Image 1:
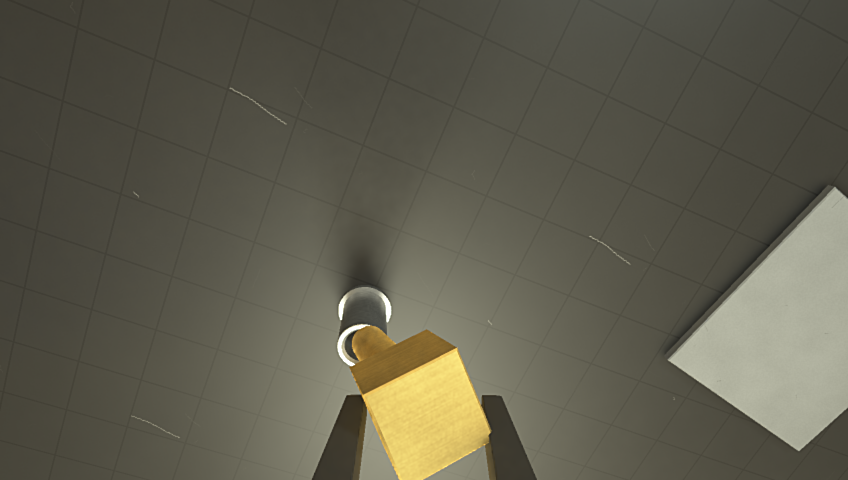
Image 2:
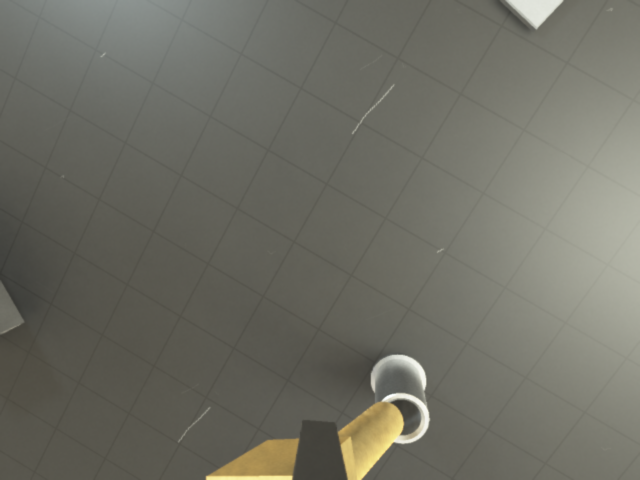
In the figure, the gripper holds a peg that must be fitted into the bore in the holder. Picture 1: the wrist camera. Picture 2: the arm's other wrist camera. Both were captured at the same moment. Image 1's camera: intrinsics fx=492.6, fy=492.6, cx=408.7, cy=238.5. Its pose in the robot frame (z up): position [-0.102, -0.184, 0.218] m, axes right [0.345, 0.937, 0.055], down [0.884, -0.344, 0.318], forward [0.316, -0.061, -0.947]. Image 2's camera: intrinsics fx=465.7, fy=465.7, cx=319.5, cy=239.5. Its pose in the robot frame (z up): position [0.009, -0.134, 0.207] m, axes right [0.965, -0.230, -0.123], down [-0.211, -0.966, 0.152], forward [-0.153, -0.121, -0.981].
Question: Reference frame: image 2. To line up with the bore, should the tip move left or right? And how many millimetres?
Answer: 6.3 mm right
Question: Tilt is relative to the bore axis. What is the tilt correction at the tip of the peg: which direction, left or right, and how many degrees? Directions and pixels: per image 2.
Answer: Left, 16°
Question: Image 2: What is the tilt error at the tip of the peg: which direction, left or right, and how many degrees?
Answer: Right, 16°
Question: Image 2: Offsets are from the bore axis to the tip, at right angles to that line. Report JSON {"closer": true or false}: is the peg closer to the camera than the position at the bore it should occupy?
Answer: {"closer": true}
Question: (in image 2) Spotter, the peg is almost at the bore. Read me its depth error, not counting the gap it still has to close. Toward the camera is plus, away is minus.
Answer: +4.6 mm
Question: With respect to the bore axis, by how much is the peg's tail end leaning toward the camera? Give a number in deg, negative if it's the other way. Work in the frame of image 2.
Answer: 15
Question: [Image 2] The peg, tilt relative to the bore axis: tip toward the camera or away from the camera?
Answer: away
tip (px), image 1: [369, 342]
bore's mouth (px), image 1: [362, 347]
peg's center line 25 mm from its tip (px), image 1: [380, 356]
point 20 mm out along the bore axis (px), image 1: [360, 374]
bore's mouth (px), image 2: [401, 419]
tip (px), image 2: [385, 420]
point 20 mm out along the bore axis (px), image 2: [404, 449]
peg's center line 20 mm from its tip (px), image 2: [368, 436]
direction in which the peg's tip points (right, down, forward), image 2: [0.41, 0.09, 0.91]
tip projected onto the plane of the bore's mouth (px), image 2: [384, 408]
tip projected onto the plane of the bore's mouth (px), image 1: [369, 331]
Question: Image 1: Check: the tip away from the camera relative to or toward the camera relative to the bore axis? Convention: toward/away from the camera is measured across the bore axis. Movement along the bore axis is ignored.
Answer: toward
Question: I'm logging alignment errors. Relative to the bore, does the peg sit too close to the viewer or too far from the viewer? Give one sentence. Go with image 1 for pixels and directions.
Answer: It sits too close to the viewer.
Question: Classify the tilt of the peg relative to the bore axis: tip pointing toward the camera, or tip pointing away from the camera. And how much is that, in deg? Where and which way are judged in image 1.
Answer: 20° away
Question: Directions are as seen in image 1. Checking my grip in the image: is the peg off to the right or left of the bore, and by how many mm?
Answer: Right, 2.7 mm
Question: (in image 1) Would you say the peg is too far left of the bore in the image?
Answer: No
